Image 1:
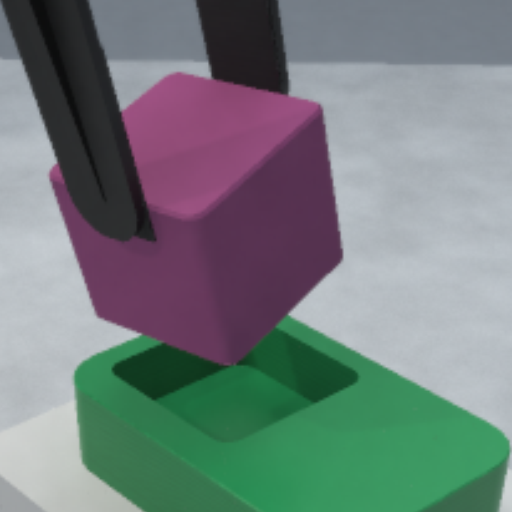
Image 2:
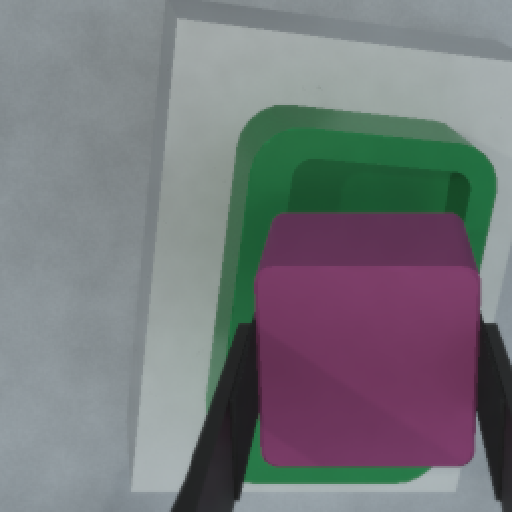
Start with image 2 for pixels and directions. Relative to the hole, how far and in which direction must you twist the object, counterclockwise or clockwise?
Twist it 9.1° clockwise.
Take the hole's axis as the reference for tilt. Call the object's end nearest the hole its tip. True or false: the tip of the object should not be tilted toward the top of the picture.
False
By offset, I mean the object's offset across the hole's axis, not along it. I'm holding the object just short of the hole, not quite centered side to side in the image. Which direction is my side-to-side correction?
Rightward.
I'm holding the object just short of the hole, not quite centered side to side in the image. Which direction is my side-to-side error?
Leftward.
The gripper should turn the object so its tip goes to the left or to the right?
So the tip goes to the left.
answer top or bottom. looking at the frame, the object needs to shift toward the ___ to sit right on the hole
top
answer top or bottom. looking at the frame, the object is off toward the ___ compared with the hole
bottom
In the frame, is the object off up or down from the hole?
down
